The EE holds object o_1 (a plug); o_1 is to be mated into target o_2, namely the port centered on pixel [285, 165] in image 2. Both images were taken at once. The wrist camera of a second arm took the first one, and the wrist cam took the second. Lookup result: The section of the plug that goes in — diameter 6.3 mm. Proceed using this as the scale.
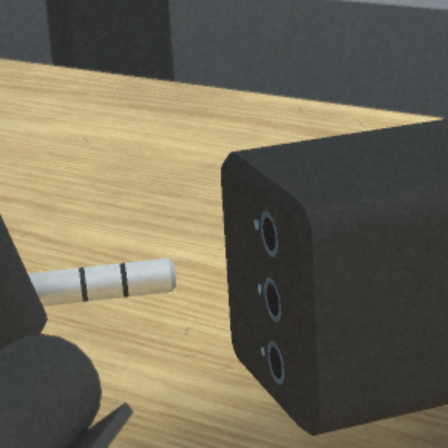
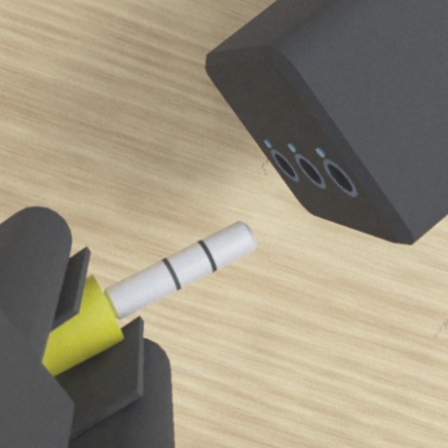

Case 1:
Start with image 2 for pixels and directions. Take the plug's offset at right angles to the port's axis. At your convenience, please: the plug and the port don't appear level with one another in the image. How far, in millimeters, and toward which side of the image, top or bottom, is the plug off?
Toward the bottom, 6.2 mm
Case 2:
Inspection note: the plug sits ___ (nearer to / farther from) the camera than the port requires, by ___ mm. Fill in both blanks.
Nearer to, 21.2 mm
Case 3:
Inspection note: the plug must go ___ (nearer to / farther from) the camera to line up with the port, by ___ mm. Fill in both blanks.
Farther from, 21.2 mm
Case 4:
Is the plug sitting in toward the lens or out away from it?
in
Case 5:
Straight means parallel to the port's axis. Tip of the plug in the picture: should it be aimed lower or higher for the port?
higher
